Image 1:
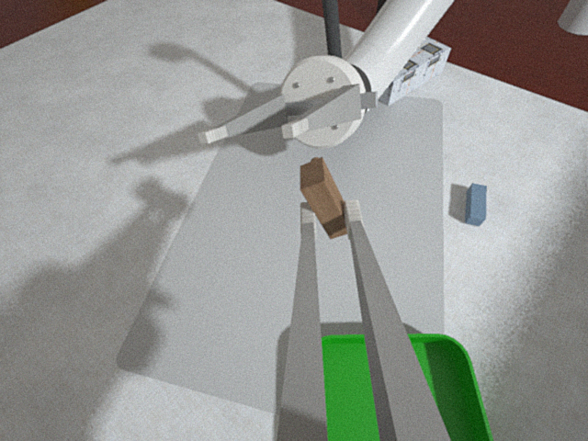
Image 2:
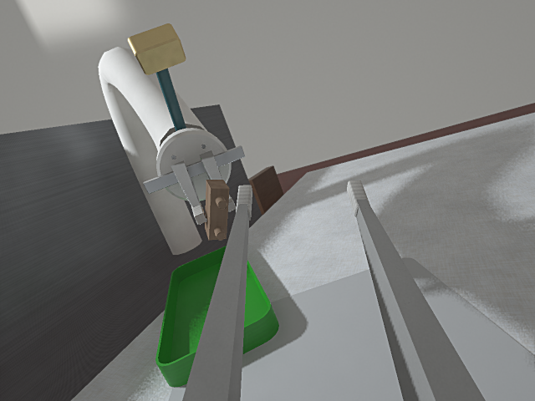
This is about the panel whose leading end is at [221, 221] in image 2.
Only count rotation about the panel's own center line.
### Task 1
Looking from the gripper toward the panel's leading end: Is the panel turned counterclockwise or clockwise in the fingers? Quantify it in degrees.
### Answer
23.0° counterclockwise
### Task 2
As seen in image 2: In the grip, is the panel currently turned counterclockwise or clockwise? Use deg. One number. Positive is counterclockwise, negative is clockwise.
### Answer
-23.0
